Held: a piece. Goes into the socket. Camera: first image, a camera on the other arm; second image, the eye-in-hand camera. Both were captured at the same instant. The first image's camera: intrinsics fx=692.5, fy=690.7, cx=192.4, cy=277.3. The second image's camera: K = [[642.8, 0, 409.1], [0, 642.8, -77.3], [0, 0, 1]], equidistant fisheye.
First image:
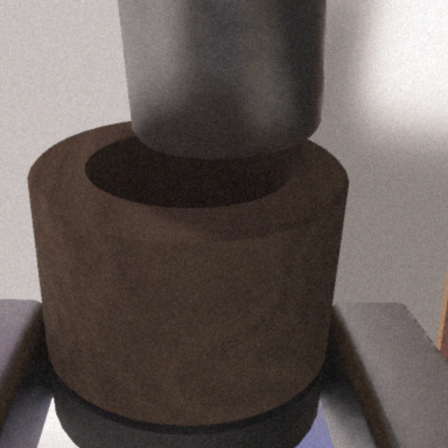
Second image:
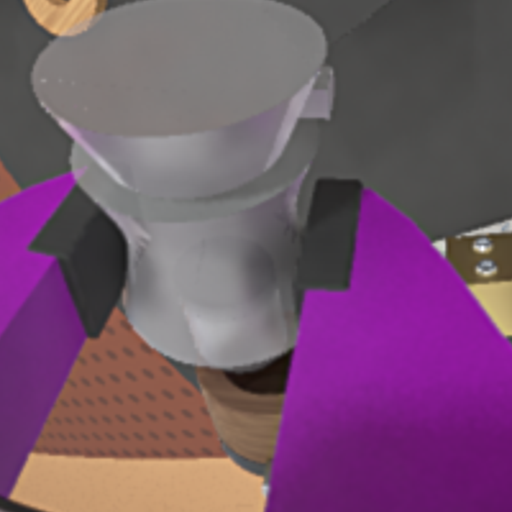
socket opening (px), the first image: (188, 164)
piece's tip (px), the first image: (226, 126)
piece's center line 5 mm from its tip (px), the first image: (224, 68)
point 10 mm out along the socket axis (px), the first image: (189, 38)
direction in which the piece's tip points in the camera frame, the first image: [0.07, 0.86, 0.51]
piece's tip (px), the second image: (241, 337)
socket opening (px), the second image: (268, 359)
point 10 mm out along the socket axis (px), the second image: (261, 322)
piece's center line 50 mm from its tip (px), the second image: (187, 108)
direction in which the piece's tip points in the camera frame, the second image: [0.00, 0.96, 0.28]
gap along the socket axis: 1.5 mm
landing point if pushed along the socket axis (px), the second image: (242, 342)
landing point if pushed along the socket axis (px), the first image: (226, 143)
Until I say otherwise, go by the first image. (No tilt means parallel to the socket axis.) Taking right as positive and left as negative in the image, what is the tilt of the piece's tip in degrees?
4°
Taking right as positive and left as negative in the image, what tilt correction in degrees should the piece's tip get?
-4°
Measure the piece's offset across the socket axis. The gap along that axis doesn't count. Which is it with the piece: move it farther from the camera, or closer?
Move it closer to the camera, 5.4 mm.
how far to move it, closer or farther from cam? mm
closer, 5.4 mm
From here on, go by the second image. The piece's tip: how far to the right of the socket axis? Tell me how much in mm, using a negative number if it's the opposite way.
-3.9
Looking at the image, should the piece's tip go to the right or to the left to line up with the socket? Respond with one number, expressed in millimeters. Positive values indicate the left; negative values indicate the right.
-3.9
